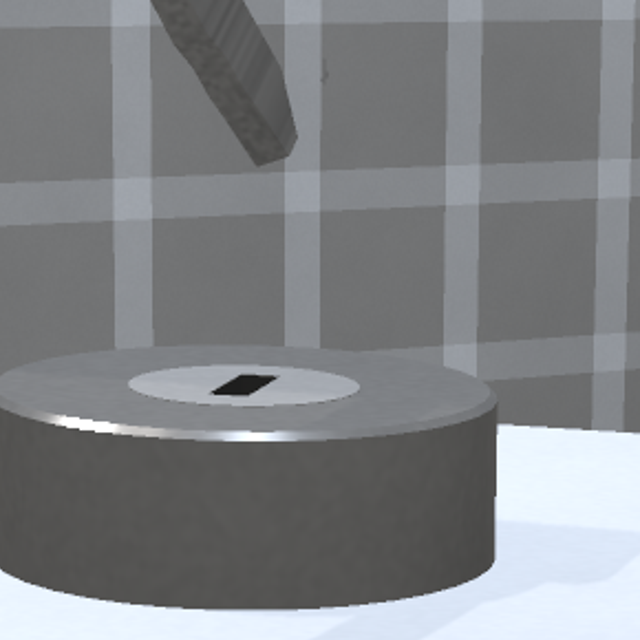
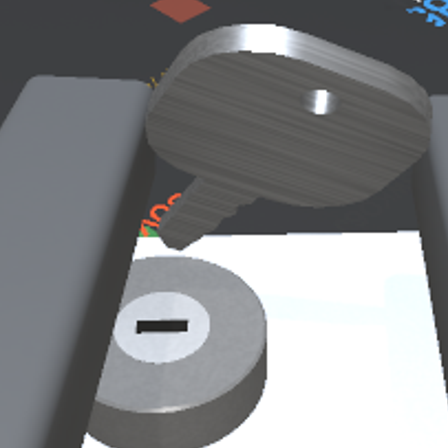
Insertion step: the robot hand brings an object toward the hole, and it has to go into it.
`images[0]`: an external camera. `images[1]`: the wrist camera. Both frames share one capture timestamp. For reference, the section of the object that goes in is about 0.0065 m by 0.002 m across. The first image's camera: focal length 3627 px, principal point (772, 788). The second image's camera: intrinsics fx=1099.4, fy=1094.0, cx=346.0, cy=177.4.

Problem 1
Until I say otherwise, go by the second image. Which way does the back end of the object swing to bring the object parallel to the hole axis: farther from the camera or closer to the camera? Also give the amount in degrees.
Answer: Farther, 26°
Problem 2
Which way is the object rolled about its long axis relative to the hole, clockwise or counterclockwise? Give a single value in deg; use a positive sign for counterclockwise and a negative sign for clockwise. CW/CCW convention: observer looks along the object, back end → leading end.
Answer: -4
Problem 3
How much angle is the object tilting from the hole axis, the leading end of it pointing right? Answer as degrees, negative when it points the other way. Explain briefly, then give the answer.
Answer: Leading end at (174, 242)
30 mm back along its center line: (273, 139)
If it were straight, that would be at (161, 41)
The difference has a component of 100.5 px right
At about 9.51 px/mm, that's 100.5 / 9.51 = 10.6 mm
Its back end leans asin(10.6 / 30) = 21° that way, so its leading end points left
=> -21
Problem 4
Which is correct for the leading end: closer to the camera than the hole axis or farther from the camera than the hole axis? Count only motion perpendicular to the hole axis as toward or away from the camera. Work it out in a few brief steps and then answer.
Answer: The second image: leading end at (174, 242), hole at (162, 326)
The first image: leading end at (277, 152), hole at (244, 385)
Let g be the gap along the axis, d the offset away from the second image's camera, and s the offset to the right in the second image
s ≈ 2.4 mm
In the second image it looks 10.3 mm out along the axis: 0.67 g + 0.74 d - 0.01 s = 10.3
In the first image it looks 12.3 mm out along the axis: 0.98 g - 0.03 d - 0.17 s = 12.3
Solving: g = 13.0 mm, d = 2.2 mm
=> Farther
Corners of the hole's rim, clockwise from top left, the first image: (207, 394), (241, 374), (280, 377), (247, 397)
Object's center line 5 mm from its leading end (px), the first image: (232, 72)
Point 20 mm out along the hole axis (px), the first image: (243, 11)
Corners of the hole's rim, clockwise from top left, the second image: (136, 320), (188, 319), (187, 332), (135, 333)
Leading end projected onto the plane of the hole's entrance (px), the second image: (179, 312)
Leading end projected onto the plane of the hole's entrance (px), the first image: (277, 395)
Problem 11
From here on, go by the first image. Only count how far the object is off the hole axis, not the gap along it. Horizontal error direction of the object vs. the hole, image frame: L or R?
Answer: R
